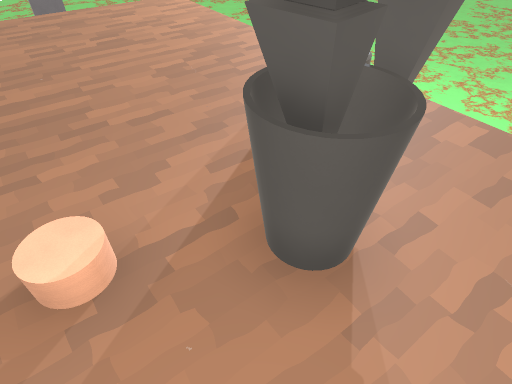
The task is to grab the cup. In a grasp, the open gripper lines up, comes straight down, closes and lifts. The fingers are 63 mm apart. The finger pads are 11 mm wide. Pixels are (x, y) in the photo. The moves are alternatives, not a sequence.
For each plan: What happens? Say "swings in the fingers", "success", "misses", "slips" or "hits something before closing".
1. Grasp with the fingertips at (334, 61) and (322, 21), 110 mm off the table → misses
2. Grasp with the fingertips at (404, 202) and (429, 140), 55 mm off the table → hits something before closing
